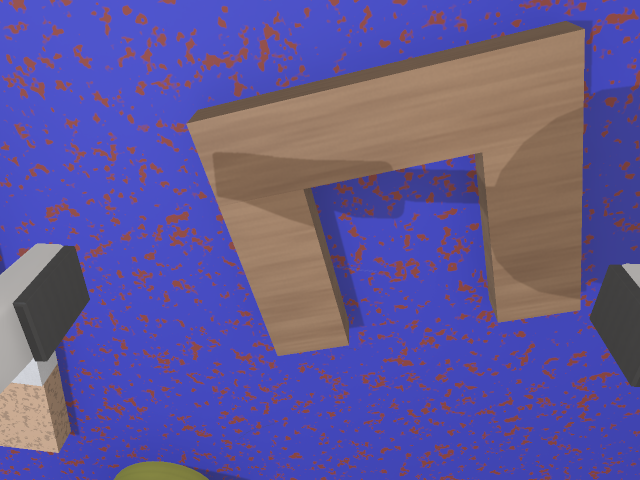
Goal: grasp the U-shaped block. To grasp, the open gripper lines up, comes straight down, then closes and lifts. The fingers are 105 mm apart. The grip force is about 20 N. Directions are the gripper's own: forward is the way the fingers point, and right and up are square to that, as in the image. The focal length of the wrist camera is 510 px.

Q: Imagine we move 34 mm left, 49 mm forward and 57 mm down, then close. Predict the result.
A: The fingers miss it, and close on air.
